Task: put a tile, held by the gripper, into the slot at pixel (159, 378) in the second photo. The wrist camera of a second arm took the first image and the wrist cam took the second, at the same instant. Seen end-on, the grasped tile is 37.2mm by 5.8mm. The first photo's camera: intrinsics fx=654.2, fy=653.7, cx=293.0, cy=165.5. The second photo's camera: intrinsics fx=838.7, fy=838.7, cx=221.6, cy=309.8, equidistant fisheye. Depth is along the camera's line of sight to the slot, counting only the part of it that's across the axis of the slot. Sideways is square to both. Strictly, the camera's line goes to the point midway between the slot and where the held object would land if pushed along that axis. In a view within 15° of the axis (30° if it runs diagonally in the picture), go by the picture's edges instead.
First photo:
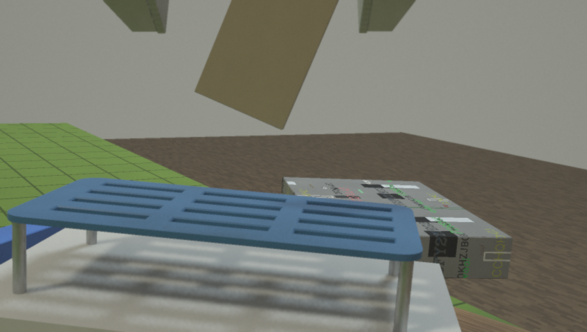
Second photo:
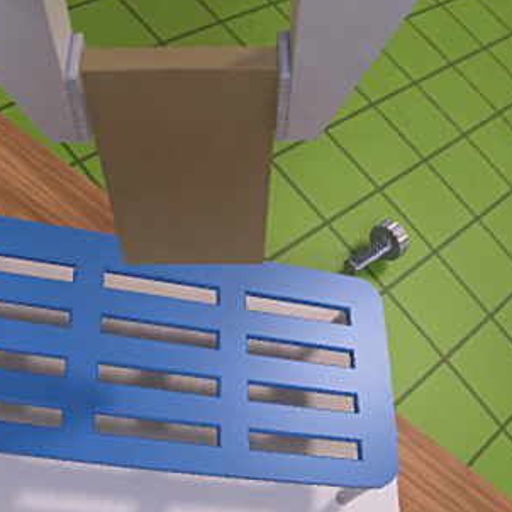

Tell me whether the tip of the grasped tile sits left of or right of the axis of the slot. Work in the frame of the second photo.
left
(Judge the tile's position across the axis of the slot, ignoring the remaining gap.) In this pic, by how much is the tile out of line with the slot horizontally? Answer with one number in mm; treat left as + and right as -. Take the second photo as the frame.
+10 mm
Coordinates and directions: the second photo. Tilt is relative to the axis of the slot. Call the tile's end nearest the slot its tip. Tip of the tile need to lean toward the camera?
Yes
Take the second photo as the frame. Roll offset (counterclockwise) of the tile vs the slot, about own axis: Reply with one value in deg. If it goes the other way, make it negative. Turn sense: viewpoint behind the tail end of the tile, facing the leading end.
0
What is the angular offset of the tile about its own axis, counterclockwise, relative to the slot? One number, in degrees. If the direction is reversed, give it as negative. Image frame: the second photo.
0
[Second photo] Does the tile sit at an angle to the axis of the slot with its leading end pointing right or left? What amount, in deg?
right, 15 deg
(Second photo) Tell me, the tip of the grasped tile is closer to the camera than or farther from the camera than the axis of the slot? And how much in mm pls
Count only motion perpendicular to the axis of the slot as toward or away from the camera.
farther, 15 mm
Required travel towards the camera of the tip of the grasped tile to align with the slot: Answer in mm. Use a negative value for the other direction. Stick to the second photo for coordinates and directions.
15
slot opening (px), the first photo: (236, 204)
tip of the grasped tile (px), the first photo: (239, 110)
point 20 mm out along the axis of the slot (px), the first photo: (239, 158)
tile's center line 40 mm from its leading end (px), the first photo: (279, 14)
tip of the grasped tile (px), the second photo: (193, 255)
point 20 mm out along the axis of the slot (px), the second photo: (178, 350)
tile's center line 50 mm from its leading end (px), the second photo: (185, 146)
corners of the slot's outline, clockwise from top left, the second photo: (99, 360), (219, 377), (219, 396), (97, 380)
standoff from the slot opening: 42 mm
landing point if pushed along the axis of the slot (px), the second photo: (154, 325)
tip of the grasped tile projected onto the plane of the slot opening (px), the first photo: (233, 215)
